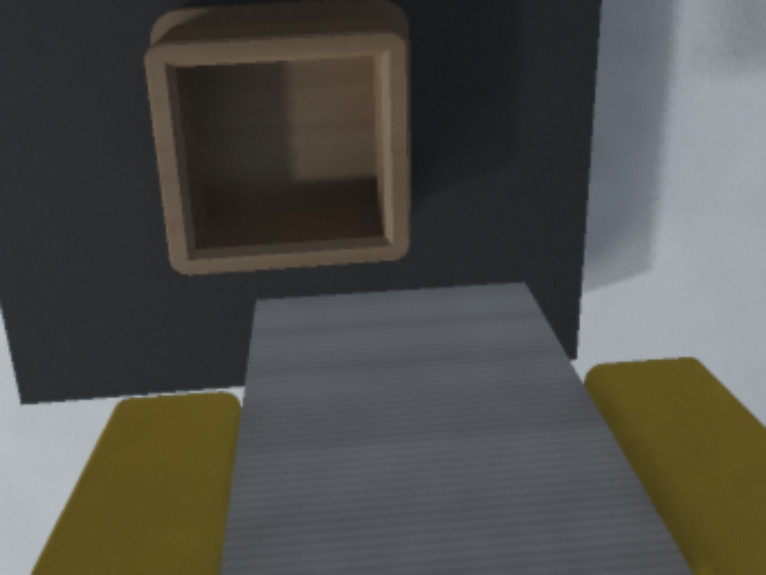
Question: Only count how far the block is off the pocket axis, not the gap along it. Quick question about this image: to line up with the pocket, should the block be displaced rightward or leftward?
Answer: It should be displaced leftward.
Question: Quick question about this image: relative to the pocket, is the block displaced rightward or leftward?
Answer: It's displaced rightward.
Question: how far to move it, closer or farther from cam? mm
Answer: closer, 15 mm
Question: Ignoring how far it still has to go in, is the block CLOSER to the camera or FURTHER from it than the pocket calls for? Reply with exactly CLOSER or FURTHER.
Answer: FURTHER
